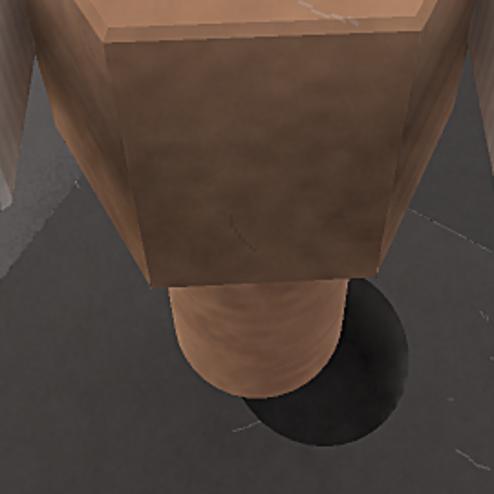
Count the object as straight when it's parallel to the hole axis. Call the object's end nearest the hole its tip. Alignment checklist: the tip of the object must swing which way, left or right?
left
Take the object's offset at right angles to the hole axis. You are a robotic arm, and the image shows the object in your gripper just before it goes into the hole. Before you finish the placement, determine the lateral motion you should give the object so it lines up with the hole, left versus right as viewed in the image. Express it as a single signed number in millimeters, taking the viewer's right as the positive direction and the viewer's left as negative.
+7.2 mm
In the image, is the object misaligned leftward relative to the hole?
Yes
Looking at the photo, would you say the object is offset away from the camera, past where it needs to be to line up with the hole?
No
